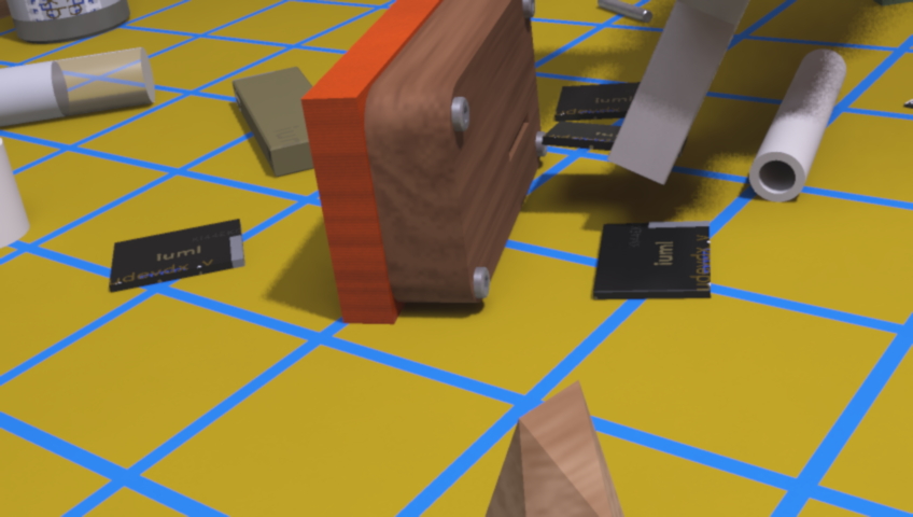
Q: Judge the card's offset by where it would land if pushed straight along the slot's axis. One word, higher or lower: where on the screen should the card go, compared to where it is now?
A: lower
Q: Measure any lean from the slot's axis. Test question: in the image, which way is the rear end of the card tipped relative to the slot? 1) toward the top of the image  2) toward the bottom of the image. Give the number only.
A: 2
